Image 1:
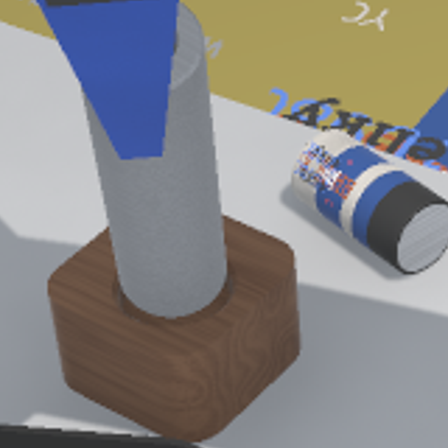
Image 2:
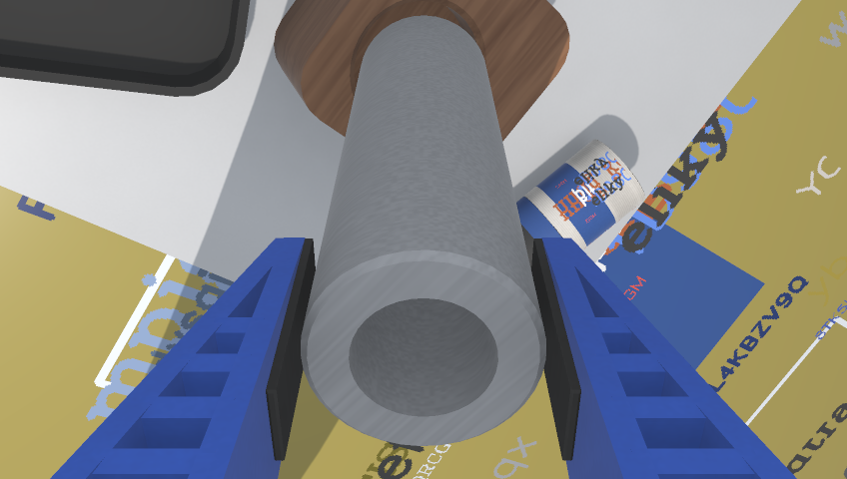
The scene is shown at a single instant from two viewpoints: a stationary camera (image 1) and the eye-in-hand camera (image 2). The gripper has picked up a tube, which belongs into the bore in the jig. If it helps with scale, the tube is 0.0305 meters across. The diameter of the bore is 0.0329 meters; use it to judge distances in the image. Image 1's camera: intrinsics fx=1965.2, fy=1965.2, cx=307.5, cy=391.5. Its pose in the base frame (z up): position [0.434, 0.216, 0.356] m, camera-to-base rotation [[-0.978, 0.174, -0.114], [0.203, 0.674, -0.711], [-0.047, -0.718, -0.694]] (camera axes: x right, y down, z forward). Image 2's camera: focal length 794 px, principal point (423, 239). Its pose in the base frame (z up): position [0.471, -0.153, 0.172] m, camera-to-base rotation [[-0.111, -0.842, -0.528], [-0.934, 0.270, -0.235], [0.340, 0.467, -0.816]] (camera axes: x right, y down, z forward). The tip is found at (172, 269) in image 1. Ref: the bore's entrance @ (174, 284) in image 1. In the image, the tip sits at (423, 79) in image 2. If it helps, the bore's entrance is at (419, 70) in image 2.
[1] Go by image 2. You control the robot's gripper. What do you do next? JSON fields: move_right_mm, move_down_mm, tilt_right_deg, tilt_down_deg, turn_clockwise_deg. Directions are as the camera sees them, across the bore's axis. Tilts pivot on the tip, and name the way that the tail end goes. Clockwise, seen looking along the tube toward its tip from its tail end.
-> {"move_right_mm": 1.6, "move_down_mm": -0.1, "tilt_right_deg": 20, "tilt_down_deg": 0, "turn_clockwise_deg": 0}
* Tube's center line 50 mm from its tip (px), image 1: (158, 173)
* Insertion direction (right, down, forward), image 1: [0.05, 0.72, 0.69]
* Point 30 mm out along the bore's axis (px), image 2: (466, 110)
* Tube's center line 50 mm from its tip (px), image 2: (423, 166)
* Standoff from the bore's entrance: 6.9 mm
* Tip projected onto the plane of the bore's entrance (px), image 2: (413, 71)
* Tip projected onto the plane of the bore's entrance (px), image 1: (174, 288)
